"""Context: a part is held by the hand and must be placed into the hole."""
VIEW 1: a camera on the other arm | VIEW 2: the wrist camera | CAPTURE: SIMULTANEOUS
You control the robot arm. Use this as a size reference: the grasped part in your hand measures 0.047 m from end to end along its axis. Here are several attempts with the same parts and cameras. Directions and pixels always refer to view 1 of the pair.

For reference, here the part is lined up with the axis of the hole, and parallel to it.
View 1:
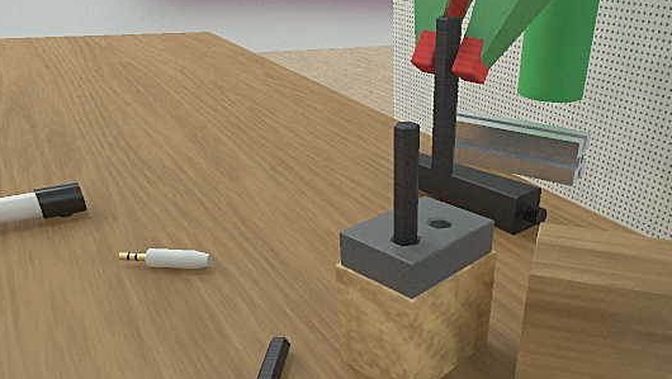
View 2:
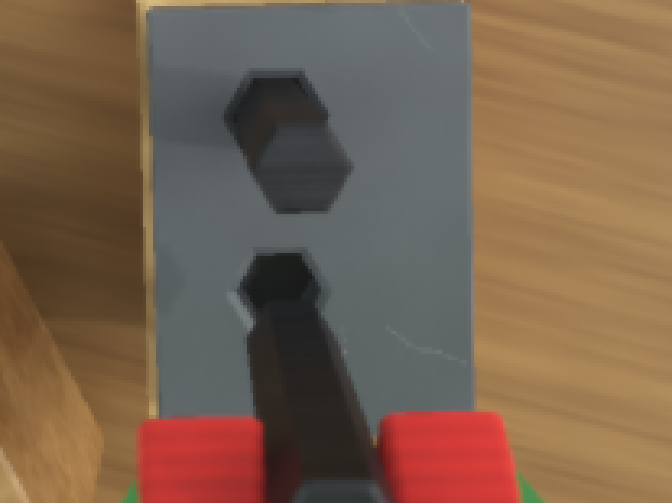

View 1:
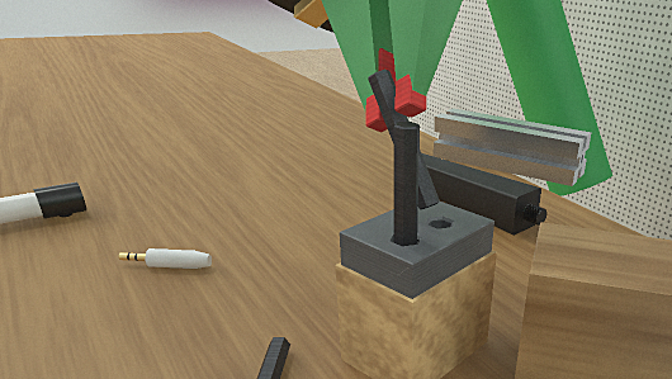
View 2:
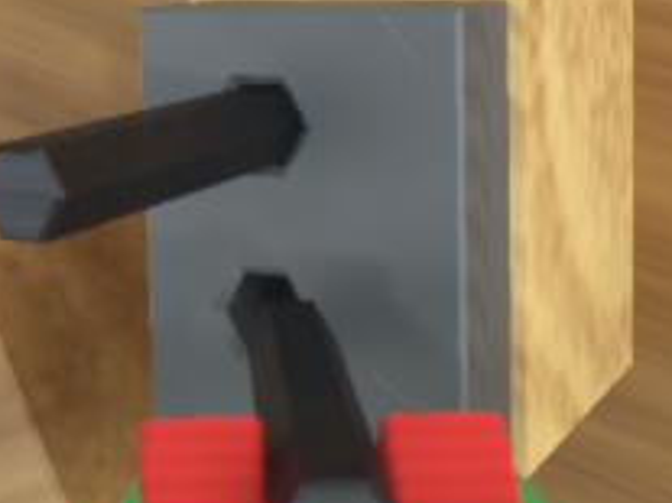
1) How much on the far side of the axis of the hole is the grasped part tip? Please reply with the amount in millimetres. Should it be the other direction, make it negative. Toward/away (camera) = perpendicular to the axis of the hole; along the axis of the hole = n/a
3.4
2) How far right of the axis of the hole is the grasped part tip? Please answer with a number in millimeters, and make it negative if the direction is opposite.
-3.8
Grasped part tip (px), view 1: (429, 206)
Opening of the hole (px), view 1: (440, 222)
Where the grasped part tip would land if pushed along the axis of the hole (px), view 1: (429, 217)
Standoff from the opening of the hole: 4.4 mm

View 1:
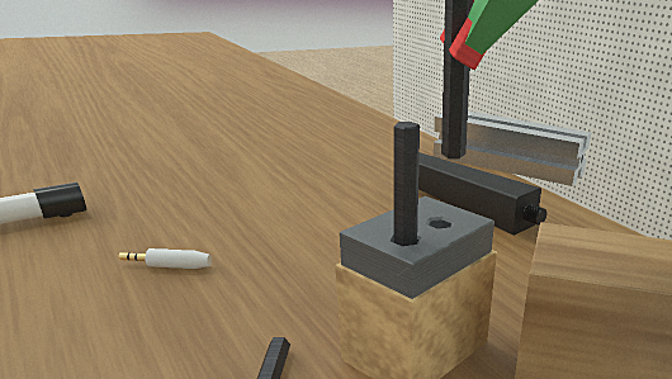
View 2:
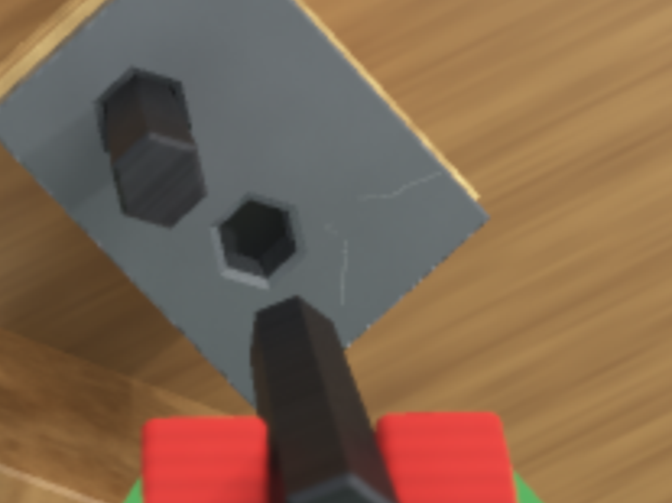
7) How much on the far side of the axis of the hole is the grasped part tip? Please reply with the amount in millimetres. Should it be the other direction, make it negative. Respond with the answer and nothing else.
0.8
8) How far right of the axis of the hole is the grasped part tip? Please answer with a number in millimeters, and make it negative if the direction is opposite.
3.4
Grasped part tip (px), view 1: (453, 155)
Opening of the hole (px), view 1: (440, 222)
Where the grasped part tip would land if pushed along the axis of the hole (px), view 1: (449, 221)
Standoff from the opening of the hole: 23.9 mm
